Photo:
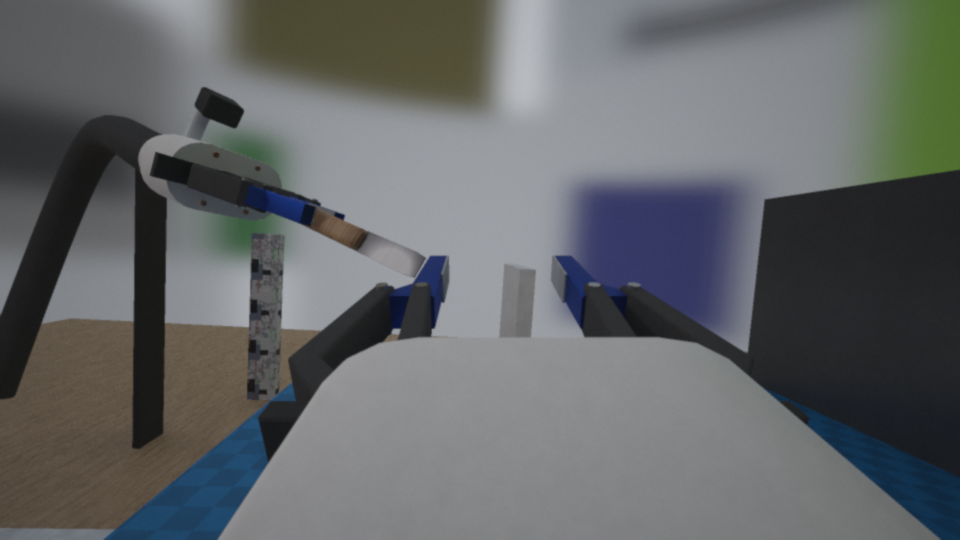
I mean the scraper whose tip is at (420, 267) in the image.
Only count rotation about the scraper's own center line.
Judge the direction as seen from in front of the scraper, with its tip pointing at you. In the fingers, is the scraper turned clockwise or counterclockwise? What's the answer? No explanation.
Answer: Clockwise
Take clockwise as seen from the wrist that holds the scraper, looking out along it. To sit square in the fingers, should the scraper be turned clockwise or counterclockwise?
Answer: Clockwise
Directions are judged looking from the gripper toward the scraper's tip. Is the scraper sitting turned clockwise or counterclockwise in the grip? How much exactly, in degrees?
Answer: Counterclockwise, 18 degrees
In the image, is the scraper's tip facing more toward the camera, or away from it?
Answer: Toward
